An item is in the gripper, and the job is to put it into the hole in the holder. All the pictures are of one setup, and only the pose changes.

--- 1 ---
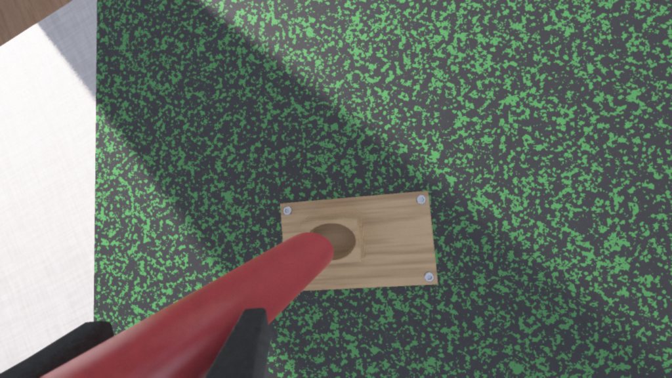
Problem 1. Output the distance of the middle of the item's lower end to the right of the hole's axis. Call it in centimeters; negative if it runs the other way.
-0.6

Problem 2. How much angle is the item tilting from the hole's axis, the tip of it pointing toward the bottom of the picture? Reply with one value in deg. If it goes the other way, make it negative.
-9

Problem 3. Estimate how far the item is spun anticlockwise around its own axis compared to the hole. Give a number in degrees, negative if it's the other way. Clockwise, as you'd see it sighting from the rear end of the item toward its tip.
11

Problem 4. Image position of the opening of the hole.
[330, 241]

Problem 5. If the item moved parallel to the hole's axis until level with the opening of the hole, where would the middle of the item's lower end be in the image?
[319, 242]

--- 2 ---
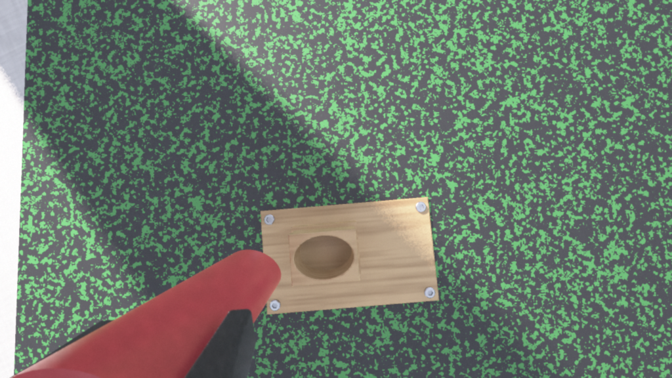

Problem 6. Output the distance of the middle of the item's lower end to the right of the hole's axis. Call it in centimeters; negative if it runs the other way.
-3.3

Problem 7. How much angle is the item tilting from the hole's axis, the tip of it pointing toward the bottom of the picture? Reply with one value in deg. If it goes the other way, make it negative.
-2

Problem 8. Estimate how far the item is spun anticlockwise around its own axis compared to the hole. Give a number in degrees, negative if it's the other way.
-24

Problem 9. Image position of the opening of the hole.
[323, 257]

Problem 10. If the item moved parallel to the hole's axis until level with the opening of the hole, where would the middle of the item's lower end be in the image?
[254, 269]

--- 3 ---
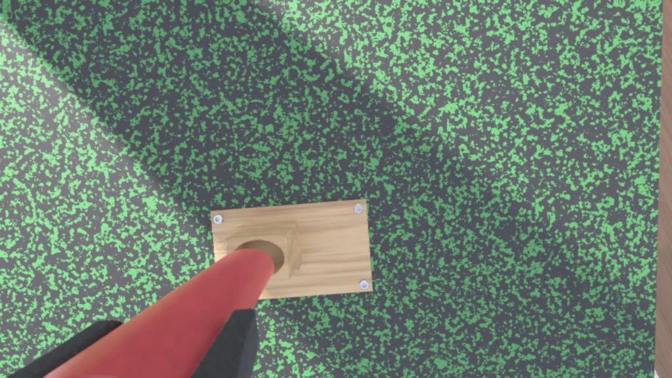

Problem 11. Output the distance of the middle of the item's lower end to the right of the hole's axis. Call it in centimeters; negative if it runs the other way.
-0.1

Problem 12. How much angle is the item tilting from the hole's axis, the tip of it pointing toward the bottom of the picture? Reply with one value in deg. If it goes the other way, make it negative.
4

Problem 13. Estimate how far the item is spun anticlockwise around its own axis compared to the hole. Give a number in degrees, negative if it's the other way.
0

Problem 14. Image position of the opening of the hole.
[257, 259]

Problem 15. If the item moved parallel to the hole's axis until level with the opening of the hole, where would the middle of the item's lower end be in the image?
[256, 258]
